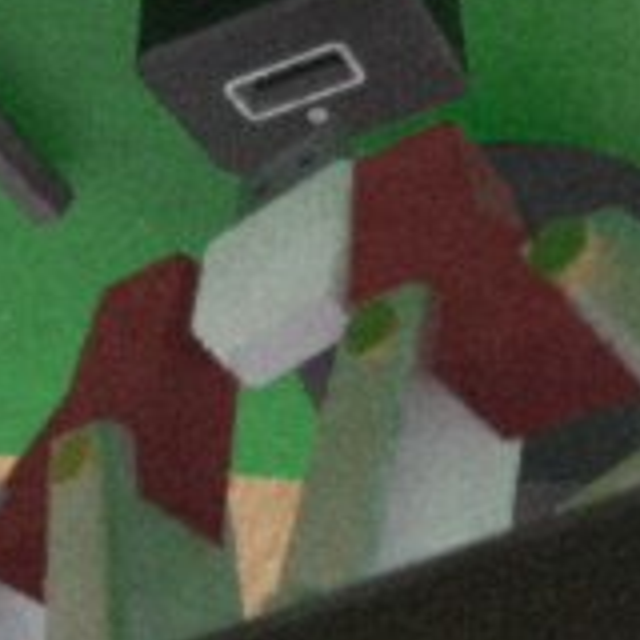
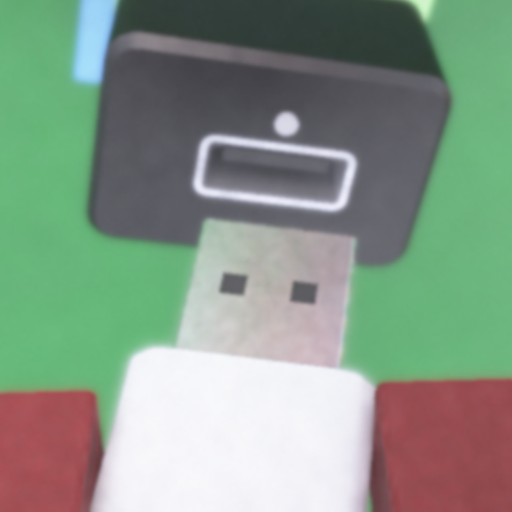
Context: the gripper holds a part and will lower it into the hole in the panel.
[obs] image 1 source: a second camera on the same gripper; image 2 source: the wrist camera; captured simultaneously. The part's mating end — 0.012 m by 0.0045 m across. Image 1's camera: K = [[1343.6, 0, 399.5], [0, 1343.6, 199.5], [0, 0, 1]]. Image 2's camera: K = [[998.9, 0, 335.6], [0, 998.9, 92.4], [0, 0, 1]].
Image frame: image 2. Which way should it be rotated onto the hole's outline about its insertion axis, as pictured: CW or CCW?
CW

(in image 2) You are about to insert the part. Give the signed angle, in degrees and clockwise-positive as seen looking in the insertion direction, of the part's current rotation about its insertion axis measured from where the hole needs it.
-9°

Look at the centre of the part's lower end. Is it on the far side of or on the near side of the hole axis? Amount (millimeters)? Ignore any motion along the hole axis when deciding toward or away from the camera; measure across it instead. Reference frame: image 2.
0.8 mm to the near side

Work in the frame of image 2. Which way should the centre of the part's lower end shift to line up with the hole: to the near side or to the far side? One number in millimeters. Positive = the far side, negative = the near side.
0.8

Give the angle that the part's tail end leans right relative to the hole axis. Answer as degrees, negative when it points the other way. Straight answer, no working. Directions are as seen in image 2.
-12

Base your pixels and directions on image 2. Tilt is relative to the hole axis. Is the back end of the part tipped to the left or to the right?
left

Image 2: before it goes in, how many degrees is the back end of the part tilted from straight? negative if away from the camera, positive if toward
-17°

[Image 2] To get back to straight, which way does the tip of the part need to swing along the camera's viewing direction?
Away from the camera
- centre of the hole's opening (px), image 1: [294, 82]
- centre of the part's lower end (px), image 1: [300, 163]
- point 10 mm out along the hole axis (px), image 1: [295, 154]
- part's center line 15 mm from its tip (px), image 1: [294, 243]
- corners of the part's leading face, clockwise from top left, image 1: [238, 178], [335, 115], [362, 148], [266, 210]
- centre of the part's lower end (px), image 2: [280, 241]
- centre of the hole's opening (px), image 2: [275, 173]
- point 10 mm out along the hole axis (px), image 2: [279, 244]
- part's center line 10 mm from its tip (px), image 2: [259, 355]
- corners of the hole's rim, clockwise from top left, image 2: [208, 140], [350, 158], [338, 205], [200, 188]
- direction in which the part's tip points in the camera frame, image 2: [0.11, -0.73, 0.67]
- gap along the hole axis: 10.6 mm
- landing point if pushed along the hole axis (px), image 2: [275, 166]
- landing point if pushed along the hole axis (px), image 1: [298, 86]

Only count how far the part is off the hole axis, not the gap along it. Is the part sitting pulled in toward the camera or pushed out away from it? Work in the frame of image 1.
Pushed out away from the camera, 0.6 mm.

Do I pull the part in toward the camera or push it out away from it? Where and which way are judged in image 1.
Pull it in toward the camera, 0.6 mm.
